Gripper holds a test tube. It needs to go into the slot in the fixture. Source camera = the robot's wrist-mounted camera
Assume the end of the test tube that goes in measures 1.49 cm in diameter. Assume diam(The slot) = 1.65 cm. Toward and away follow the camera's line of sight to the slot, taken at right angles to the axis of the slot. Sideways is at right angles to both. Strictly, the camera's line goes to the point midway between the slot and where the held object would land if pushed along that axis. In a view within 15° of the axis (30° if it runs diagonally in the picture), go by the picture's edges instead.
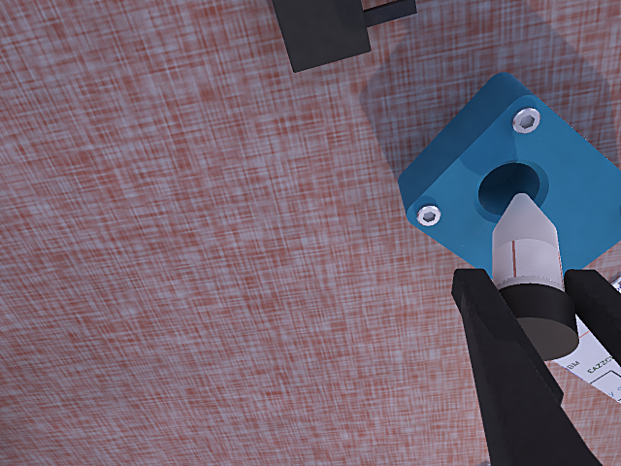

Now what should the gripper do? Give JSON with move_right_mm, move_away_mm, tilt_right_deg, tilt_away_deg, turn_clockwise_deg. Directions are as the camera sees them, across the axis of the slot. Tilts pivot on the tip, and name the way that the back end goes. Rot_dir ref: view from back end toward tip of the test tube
{"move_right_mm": -1.5, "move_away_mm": -1.5, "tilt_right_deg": 19, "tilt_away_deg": -5, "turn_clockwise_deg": 0}
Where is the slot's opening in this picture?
(510, 193)
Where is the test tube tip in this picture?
(521, 198)
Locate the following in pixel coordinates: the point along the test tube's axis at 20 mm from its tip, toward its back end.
(525, 255)
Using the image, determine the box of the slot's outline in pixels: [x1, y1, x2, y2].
[480, 165, 542, 218]
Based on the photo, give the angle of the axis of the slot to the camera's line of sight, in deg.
35
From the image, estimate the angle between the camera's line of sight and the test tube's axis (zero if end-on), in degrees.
44
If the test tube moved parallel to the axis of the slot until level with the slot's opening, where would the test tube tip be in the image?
(518, 193)
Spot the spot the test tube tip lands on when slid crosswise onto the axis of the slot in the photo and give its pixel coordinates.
(513, 197)
